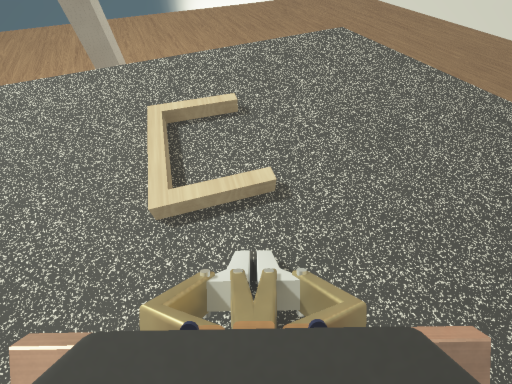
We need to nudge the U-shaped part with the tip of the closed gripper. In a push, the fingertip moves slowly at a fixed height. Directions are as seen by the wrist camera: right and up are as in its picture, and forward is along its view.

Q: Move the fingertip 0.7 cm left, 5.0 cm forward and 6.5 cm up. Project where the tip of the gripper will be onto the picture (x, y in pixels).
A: (245, 168)

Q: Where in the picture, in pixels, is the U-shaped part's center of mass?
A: (187, 146)

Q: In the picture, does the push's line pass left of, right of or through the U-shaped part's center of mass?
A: Right of it

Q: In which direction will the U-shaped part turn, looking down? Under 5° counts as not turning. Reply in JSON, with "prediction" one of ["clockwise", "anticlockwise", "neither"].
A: {"prediction": "anticlockwise"}
